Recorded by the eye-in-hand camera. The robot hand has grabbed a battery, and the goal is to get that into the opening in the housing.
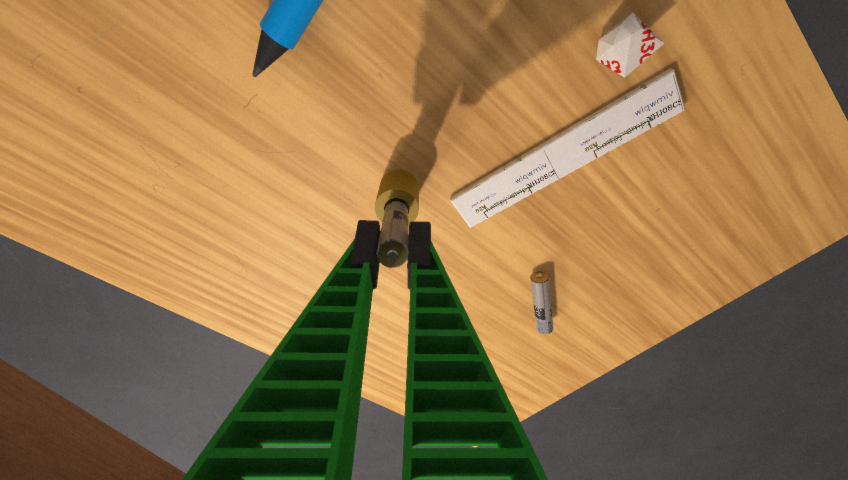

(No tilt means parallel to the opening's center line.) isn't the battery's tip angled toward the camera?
no
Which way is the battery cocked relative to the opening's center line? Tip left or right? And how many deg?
Left, 1°
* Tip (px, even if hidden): [396, 212]
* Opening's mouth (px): [396, 209]
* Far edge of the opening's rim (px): [395, 219]
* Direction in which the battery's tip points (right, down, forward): [-0.07, -0.35, 0.93]
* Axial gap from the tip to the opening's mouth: 2.9 mm
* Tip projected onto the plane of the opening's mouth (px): [396, 209]
